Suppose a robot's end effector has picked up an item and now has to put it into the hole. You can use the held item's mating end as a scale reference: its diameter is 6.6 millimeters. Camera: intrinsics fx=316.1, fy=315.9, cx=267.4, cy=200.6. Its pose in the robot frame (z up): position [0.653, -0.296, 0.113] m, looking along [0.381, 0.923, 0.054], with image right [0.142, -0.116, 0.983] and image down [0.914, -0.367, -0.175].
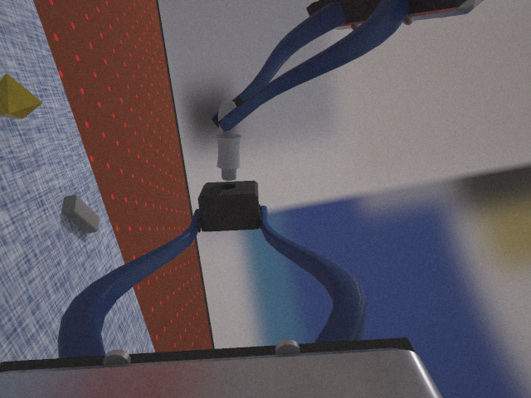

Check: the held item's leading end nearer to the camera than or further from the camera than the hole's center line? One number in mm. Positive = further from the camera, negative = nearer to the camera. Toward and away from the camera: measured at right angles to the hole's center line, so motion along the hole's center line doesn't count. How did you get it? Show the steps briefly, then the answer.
Tip at (229, 178), hole at (227, 186)
Gap along the axis ≈ 2.9 mm
Pushed straight in, it lands at (229, 184)
Its miss has a component of 2.0 px further from the camera
Scale that way ≈ 0.71 px/mm
Offset = 2.0 / 0.71 = 2.8 mm
Final answer: 2.8

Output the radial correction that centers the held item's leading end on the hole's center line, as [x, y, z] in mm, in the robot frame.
[-0.1, -2.9, -0.8]

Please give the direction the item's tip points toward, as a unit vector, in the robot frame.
[0.98, 0.04, -0.18]

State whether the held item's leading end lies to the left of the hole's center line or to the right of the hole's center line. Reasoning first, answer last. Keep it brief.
Tip at (229, 178), hole at (227, 186)
Gap along the axis ≈ 2.9 mm
Pushed straight in, it lands at (229, 184)
Its miss has a component of 2.0 px to the right
Scale that way ≈ 2.24 px/mm
Offset = 2.0 / 2.24 = 0.9 mm
Final answer: Right

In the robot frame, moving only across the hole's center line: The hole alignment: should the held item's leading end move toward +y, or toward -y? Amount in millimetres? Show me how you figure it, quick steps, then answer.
Move to the right ≈ -0.9 mm, along [0.11, 0.02, 0.99]
Move further from the camera ≈ -2.8 mm, along [0.00, 1.00, -0.02]
y: -0.9 × 0.02 + -2.8 × 1.0 = -2.8 mm
Final answer: -y, 2.8 mm

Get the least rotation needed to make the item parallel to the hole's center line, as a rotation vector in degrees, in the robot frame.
[0, -4, -2]

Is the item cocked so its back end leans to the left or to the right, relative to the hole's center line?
Right

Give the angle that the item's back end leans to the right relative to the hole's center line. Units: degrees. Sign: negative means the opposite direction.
4
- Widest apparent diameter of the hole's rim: 16 px
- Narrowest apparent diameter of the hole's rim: 5 px
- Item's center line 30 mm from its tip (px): (228, 109)
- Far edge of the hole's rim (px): (227, 184)
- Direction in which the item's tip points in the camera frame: [-0.04, 0.92, 0.40]
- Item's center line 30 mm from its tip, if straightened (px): (223, 109)
